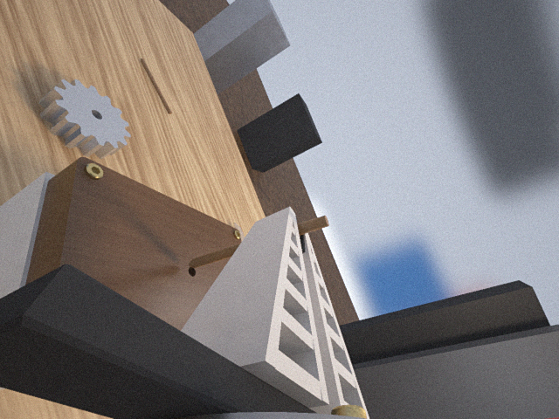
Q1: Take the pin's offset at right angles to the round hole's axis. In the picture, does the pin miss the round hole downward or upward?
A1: It misses upward in the picture.
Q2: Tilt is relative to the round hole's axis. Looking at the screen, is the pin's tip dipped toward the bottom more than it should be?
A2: No
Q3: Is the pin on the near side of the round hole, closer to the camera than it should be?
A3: Yes
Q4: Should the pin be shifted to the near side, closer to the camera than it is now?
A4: No
